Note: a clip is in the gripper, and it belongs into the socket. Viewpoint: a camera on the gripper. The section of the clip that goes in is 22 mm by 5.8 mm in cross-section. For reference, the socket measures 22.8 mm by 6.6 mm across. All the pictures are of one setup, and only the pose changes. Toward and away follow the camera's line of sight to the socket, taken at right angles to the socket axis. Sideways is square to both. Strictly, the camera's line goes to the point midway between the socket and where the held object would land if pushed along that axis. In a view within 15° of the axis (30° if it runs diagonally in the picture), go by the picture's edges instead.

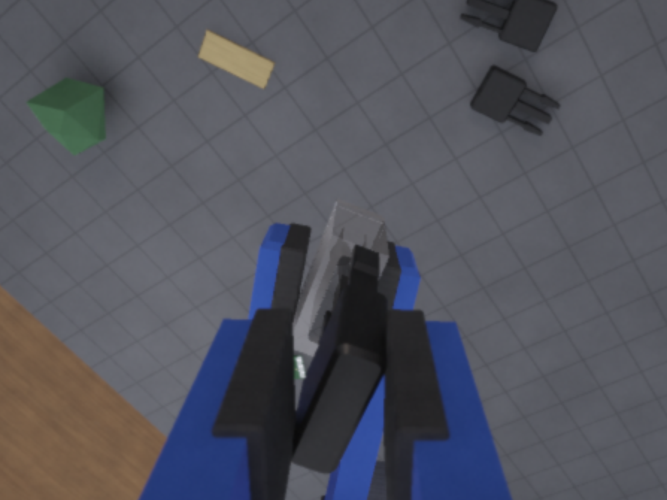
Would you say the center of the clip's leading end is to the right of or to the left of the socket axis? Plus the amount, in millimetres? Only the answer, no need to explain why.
right, 3 mm

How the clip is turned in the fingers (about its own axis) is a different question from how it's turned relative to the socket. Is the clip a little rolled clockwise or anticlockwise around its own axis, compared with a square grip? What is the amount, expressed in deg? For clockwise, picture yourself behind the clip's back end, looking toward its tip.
clockwise, 21.0 degrees

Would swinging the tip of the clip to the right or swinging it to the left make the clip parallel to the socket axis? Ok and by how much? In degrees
left, 2.1 degrees
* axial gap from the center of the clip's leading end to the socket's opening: 3 mm

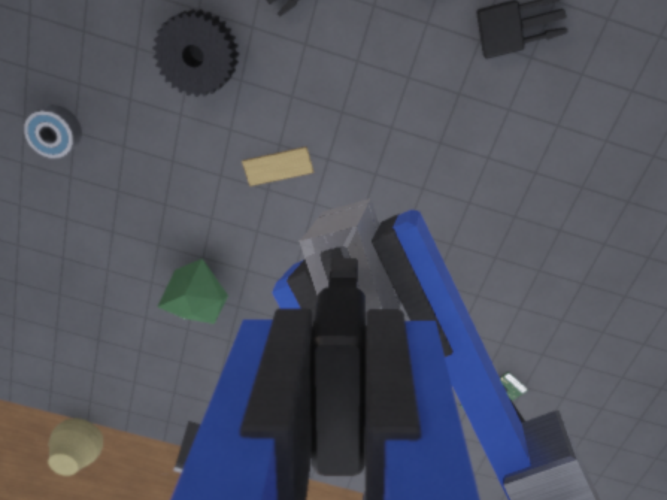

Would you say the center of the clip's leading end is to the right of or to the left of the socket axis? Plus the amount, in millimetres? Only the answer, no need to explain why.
0 mm

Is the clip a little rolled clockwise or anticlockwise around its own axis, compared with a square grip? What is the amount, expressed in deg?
0.0 degrees

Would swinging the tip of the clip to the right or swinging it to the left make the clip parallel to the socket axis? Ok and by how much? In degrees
right, 7.2 degrees
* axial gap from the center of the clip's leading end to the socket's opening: 3 mm

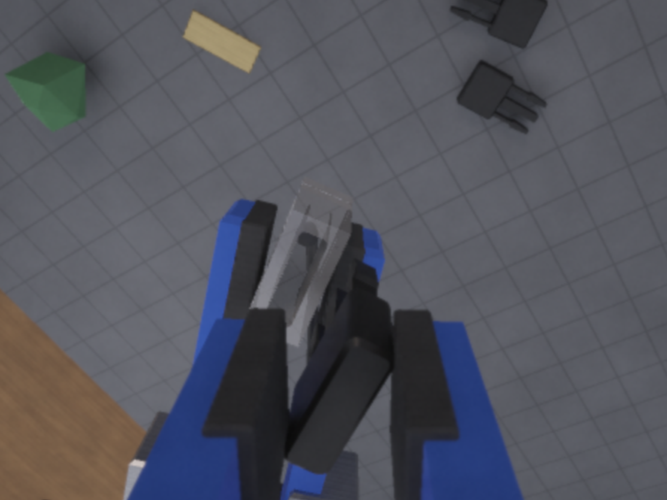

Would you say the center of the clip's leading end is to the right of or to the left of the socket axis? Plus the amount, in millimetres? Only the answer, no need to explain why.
right, 11 mm

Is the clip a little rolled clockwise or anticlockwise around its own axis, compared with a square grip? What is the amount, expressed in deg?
clockwise, 27.4 degrees

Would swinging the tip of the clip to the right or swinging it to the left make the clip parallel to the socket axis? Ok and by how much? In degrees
0.0 degrees
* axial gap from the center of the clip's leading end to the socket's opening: 0 mm

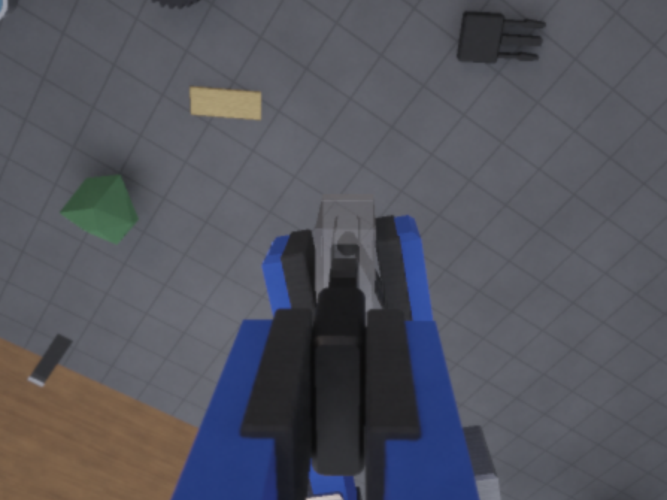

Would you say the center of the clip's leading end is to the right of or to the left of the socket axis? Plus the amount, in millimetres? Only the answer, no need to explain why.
0 mm

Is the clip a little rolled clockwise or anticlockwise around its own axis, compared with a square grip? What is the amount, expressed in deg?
0.0 degrees

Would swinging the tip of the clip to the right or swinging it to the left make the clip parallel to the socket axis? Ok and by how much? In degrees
0.0 degrees
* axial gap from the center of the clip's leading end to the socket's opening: 6 mm

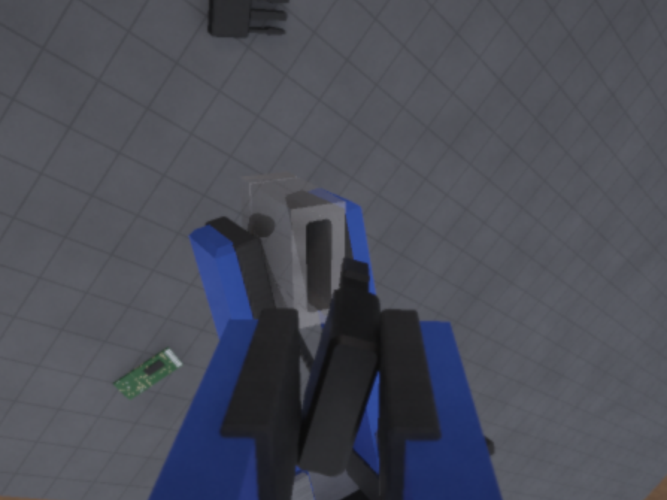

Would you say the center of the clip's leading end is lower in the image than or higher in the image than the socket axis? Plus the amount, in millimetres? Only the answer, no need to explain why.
lower, 3 mm

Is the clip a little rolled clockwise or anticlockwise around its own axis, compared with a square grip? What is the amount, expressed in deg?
clockwise, 15.5 degrees

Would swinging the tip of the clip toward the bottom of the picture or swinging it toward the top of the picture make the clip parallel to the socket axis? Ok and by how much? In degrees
down, 18.9 degrees
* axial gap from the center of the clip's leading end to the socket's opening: 11 mm

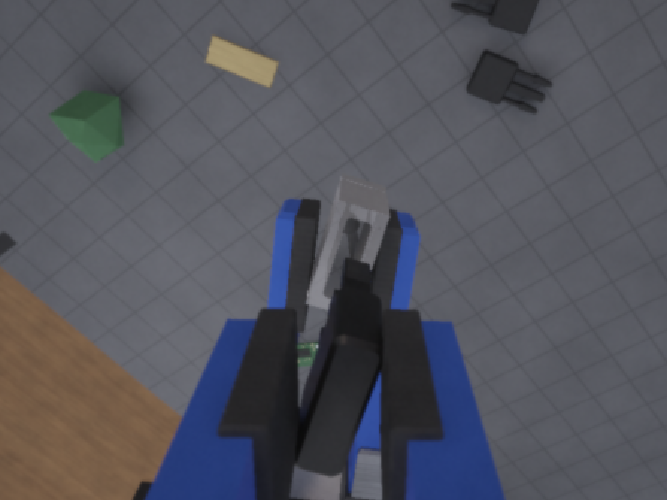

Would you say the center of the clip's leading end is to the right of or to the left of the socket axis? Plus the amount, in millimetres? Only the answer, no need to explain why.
0 mm

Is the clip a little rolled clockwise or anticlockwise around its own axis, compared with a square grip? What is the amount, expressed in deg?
clockwise, 17.3 degrees

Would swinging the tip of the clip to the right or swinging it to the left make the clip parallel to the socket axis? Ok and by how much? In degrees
0.0 degrees
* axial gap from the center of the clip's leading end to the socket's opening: 25 mm

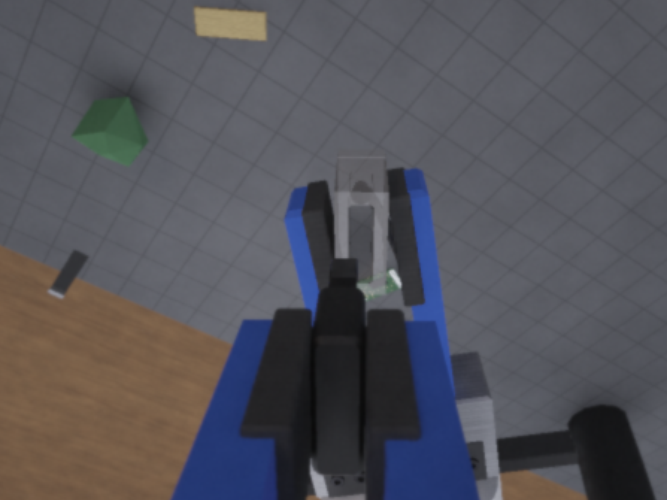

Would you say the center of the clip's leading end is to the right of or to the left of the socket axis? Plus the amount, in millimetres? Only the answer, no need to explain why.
left, 4 mm

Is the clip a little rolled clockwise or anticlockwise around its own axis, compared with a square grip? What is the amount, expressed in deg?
0.0 degrees

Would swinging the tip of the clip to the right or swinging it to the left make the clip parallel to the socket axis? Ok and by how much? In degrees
left, 0.3 degrees
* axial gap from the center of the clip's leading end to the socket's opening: 27 mm
